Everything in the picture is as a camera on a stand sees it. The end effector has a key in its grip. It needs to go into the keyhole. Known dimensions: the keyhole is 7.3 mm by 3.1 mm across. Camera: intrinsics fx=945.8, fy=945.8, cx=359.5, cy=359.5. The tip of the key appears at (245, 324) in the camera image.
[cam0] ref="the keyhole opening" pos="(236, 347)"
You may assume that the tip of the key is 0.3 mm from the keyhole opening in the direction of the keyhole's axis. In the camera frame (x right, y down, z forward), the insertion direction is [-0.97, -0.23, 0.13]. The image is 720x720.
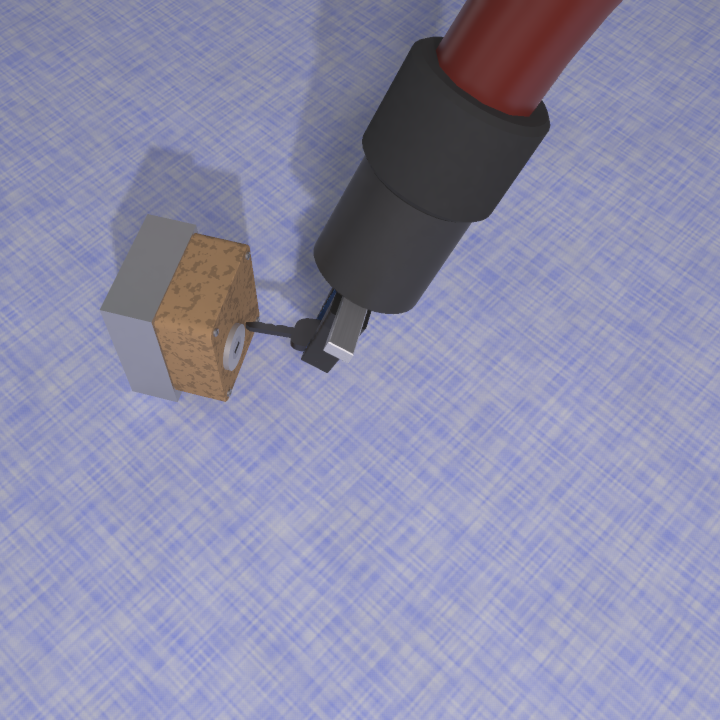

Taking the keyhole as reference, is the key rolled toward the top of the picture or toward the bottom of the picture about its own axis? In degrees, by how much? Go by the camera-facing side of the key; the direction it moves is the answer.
Can't tell exactly from this view: somewhere between 51.0 degrees up and 13.0 degrees up. A closer look or another angle would help.
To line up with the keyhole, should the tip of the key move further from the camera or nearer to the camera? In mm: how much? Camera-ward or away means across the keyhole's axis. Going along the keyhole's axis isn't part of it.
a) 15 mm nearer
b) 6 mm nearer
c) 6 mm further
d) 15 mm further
b
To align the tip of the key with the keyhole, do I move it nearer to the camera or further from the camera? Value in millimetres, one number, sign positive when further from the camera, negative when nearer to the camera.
-6
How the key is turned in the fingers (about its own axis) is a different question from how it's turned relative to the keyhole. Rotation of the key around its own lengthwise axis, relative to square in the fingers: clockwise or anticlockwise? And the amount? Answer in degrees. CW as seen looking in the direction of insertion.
Can't tell exactly from this view: somewhere between 21.0 degrees clockwise and 16.0 degrees anticlockwise. I'd look again from closer, or from another side.
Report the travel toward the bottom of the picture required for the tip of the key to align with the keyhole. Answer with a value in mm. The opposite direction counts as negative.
+13
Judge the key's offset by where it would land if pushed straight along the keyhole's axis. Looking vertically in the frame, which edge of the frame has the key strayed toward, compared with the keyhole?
The top edge
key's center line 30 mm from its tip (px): (300, 333)
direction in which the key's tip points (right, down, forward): [-0.98, -0.16, 0.10]
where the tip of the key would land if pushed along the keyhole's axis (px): (245, 324)
